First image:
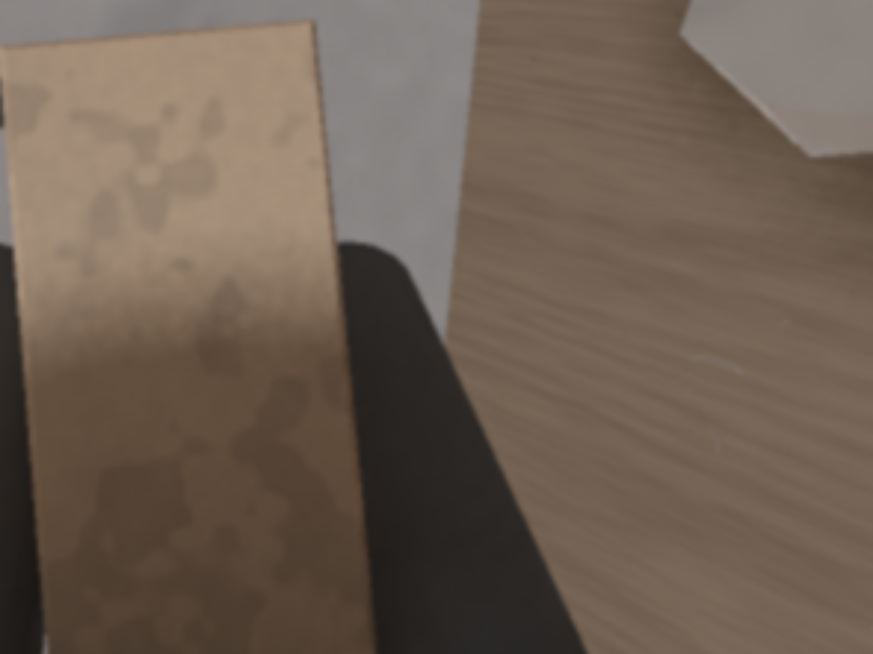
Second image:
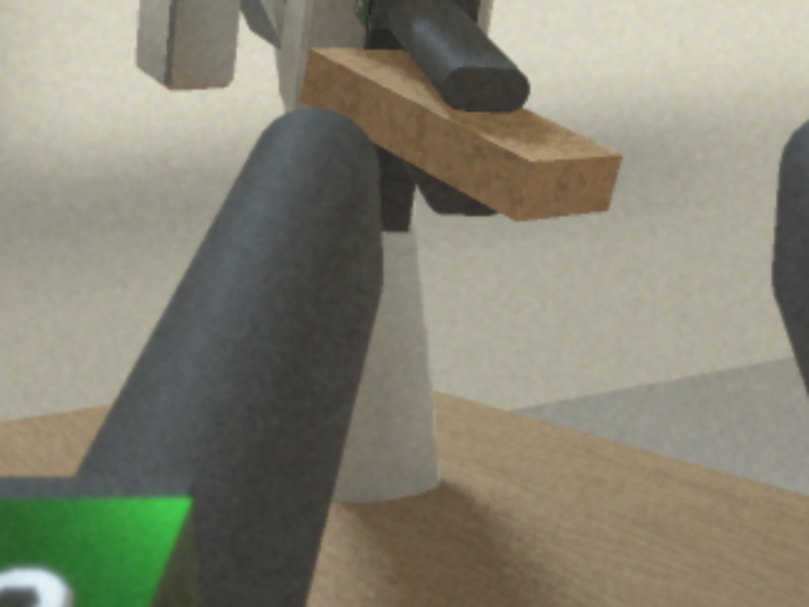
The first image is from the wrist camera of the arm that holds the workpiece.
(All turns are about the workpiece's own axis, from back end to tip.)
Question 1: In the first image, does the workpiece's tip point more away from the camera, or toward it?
away
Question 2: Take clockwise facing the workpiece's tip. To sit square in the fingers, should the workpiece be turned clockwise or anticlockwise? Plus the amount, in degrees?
5 deg anticlockwise
